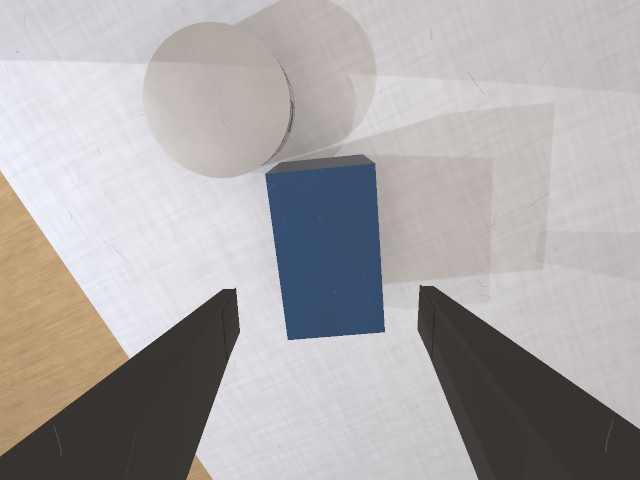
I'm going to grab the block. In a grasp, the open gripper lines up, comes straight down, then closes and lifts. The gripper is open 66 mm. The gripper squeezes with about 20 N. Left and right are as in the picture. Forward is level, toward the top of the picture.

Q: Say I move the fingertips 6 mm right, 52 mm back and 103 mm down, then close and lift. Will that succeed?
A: Yes.

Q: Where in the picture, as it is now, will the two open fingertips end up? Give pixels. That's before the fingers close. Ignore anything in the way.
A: [285, 310] and [385, 309]

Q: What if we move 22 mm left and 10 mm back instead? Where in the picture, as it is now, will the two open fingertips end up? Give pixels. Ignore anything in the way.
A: [182, 334] and [358, 331]

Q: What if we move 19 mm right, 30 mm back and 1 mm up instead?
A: [290, 381] and [462, 378]

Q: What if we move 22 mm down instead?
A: [249, 286] and [406, 284]

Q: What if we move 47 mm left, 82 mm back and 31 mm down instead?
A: [167, 430] and [297, 428]

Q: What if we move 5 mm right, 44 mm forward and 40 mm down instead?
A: [263, 175] and [415, 172]

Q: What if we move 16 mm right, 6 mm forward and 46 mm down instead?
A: [291, 255] and [430, 252]

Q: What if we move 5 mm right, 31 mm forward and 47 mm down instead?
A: [267, 202] and [411, 200]
